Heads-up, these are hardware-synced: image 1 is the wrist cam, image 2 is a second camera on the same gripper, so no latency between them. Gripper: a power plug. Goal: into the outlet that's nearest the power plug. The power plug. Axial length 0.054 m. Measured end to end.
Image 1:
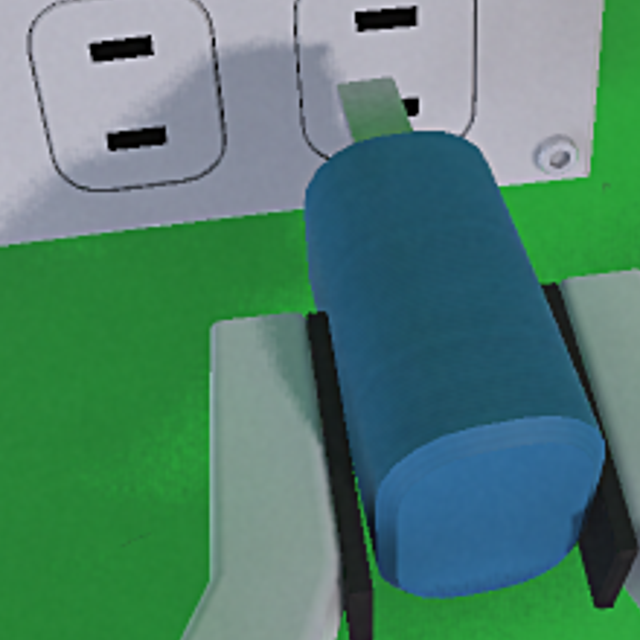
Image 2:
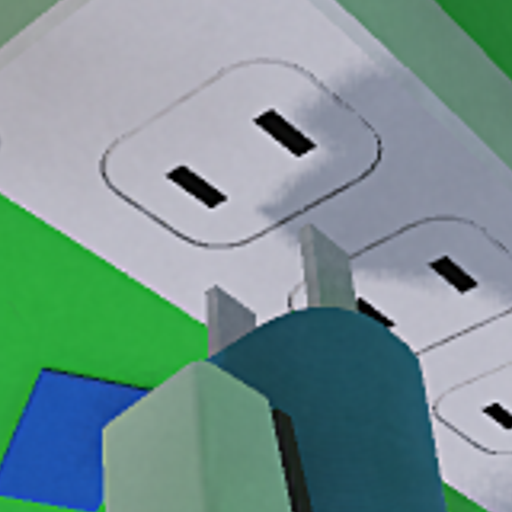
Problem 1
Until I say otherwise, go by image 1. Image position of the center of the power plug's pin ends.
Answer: (365, 128)

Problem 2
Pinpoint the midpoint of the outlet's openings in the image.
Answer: (388, 65)

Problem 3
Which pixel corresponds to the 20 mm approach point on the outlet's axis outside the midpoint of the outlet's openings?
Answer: (418, 153)

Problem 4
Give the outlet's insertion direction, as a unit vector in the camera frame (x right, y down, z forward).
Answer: [-0.12, -0.62, 0.77]

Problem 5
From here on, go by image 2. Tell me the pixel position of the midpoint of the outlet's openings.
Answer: (240, 160)

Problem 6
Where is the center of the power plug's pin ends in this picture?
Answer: (276, 270)

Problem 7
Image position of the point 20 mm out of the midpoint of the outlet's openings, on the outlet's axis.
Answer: (240, 308)

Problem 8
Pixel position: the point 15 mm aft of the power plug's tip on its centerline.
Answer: (287, 381)

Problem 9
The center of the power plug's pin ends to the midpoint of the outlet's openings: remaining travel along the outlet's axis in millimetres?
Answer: 12.8 mm

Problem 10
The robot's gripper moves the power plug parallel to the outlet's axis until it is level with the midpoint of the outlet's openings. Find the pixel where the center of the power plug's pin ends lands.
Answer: (274, 180)

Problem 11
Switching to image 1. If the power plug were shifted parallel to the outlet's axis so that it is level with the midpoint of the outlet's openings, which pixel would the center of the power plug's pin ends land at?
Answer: (349, 74)

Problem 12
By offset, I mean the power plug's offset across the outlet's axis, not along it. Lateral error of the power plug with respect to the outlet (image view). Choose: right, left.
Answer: Left

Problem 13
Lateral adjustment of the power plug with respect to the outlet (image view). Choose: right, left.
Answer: Right

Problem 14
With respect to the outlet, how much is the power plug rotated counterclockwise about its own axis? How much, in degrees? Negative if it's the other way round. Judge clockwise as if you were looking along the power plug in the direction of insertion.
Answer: 0.0

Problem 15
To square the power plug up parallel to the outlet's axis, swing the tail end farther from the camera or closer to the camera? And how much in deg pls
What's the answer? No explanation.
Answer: Closer, 7.0°

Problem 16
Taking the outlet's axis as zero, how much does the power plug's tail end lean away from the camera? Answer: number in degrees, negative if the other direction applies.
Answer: 7.0

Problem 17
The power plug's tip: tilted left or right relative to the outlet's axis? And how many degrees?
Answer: Left, 1.3°

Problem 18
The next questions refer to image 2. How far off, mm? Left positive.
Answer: -3.7 mm

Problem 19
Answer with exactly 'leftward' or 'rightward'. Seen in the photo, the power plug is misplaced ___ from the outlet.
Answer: rightward
